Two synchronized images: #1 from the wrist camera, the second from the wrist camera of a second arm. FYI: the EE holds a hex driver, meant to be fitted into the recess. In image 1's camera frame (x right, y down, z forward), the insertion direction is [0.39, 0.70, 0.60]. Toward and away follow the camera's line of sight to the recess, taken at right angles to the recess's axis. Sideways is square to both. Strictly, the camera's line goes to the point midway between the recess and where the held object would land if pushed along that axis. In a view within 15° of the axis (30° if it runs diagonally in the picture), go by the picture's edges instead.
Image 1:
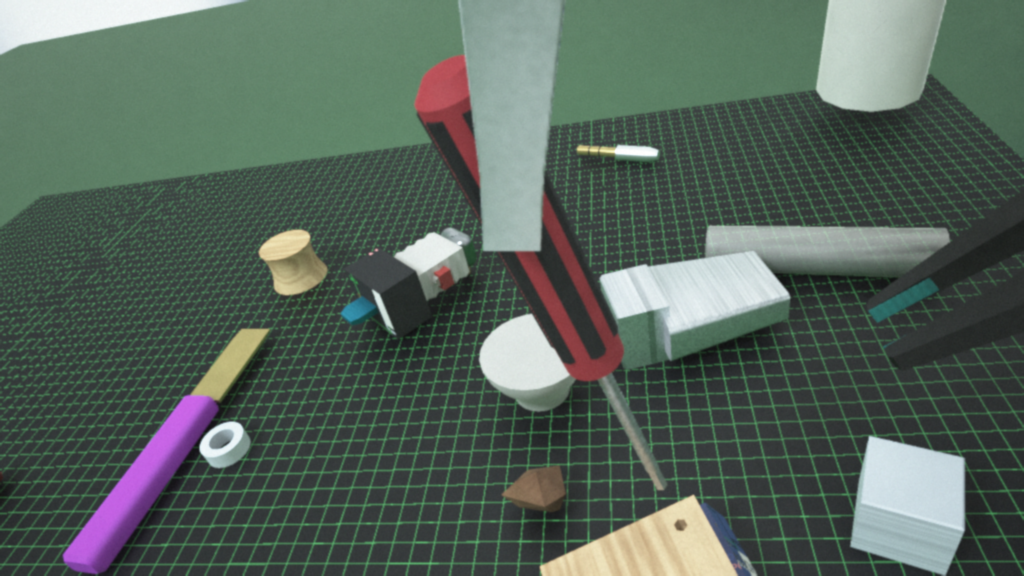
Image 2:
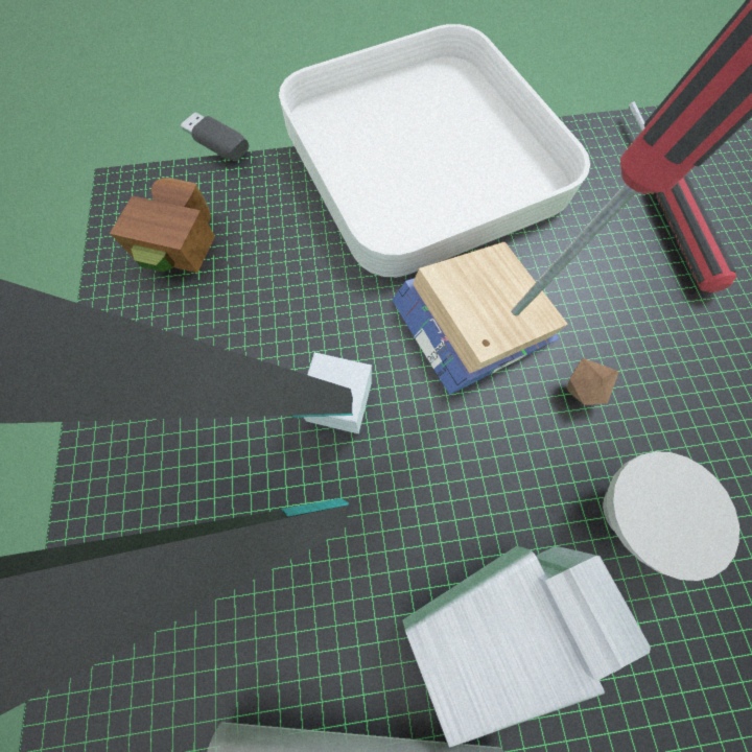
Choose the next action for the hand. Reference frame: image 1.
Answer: Roll the hex driver 2 deg clockwise, as seen from its tail end. Then guide it straight in.
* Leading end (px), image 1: (661, 485)
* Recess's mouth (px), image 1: (680, 525)
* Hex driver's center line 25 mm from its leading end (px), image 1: (637, 439)
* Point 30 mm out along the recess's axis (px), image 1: (656, 476)
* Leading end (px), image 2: (514, 312)
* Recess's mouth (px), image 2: (485, 343)
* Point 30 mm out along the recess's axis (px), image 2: (521, 305)
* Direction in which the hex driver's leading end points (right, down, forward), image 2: [-0.19, 0.42, 0.89]
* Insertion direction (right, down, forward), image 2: [-0.18, 0.41, 0.89]
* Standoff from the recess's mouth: 24.8 mm
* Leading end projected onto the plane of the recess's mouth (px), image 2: (485, 343)
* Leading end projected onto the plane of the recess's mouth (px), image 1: (680, 525)
